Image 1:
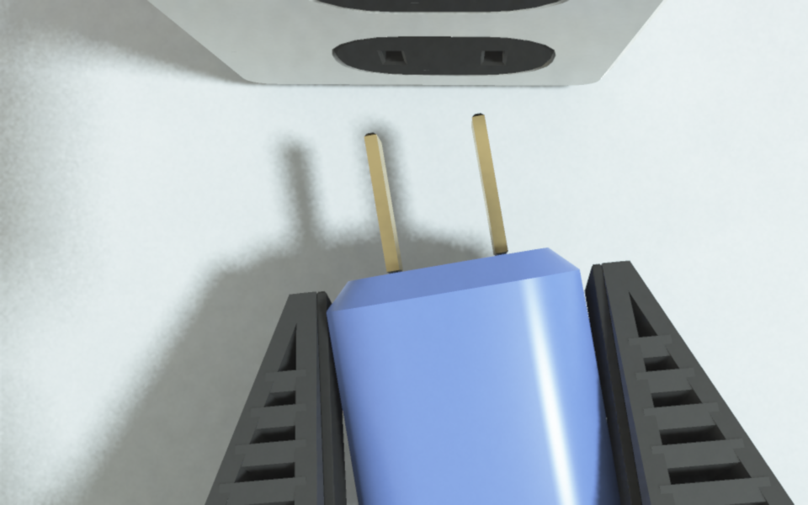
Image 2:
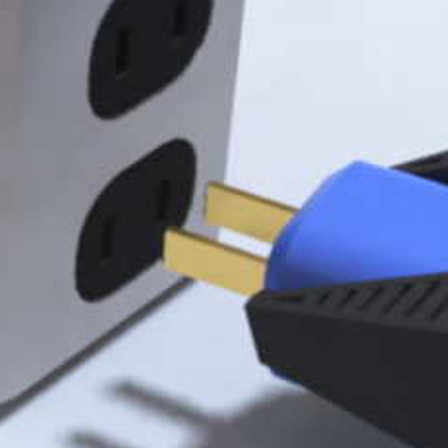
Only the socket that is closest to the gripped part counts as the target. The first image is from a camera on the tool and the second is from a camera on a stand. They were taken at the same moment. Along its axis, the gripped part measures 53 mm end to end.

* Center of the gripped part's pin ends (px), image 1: (424,127)
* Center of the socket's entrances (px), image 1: (443,58)
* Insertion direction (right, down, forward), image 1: [0.02, -1.00, 0.00]
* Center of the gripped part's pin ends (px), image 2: (185,222)
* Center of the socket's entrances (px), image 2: (137,220)
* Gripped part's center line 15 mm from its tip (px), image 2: (286,256)
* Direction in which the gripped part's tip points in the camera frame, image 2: [-0.82, -0.29, 0.50]
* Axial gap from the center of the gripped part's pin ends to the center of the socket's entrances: 9.5 mm
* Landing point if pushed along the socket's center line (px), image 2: (131,194)
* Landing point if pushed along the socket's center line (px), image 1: (426,47)
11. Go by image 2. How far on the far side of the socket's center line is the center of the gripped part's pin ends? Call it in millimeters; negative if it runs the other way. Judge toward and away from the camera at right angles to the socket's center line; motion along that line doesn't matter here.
-5.1
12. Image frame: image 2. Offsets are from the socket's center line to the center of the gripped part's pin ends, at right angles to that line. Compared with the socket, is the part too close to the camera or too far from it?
Too close
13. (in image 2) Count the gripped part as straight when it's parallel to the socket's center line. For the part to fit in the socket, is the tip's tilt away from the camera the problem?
No
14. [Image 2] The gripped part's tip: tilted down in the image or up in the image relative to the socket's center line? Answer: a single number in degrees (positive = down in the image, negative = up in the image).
+8
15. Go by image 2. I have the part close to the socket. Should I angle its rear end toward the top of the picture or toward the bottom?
Bottom
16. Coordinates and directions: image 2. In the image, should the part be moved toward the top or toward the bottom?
Bottom
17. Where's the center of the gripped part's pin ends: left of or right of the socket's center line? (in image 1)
Left
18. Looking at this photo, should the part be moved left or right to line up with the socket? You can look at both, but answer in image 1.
It should be moved right.
